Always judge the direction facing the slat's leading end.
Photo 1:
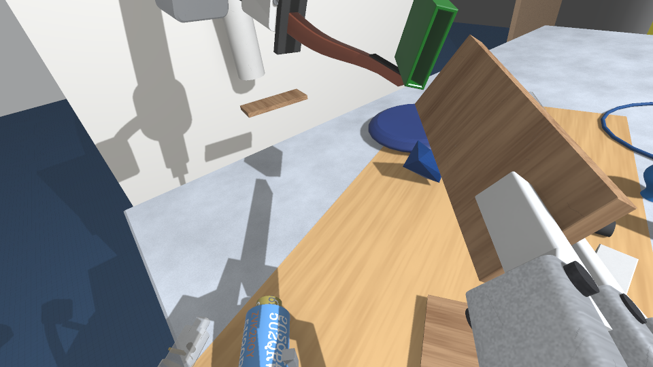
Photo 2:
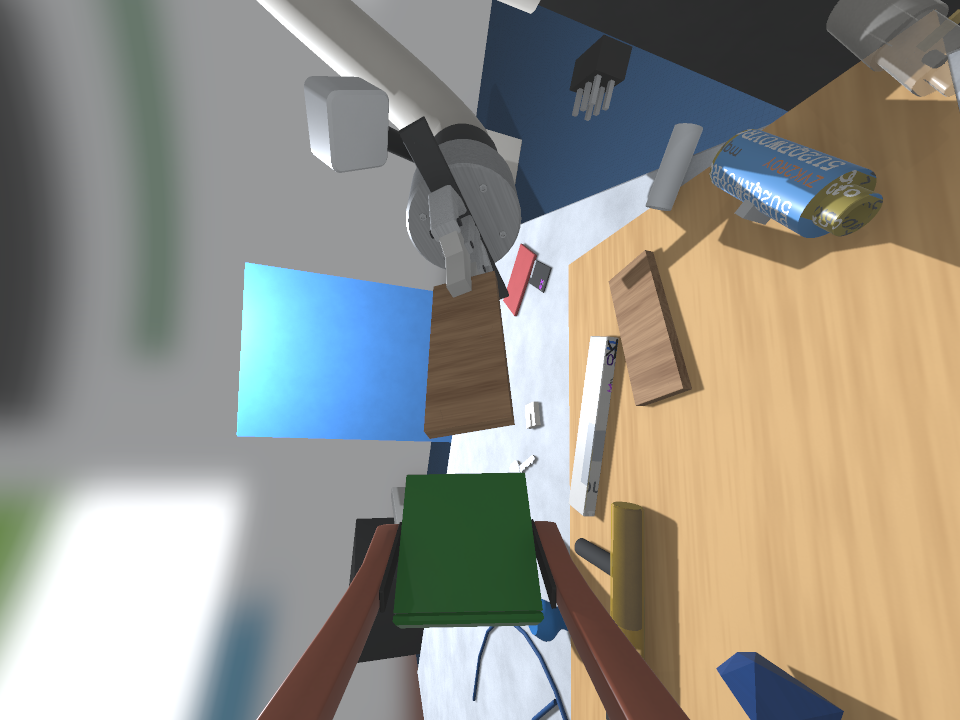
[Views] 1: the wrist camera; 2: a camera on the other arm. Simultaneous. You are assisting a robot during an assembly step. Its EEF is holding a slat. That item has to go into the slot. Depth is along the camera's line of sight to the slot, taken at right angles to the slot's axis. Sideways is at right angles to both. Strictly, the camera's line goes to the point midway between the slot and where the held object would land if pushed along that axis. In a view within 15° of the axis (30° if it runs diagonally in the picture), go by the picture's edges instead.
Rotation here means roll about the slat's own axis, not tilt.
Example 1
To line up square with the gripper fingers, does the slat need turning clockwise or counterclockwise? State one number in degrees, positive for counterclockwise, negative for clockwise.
8.2

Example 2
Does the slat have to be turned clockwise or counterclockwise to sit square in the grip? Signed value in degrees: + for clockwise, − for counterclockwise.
-8.2
